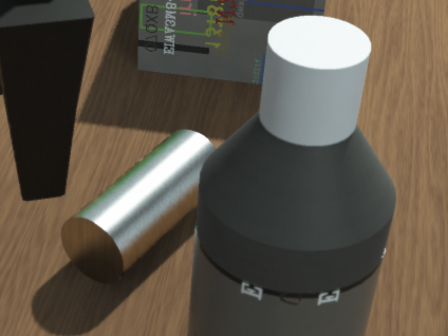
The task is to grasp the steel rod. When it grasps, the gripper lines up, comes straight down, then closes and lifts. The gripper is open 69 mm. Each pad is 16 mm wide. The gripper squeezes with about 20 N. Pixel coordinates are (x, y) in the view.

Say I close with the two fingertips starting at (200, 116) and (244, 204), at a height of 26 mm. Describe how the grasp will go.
It slips out as the fingers close.
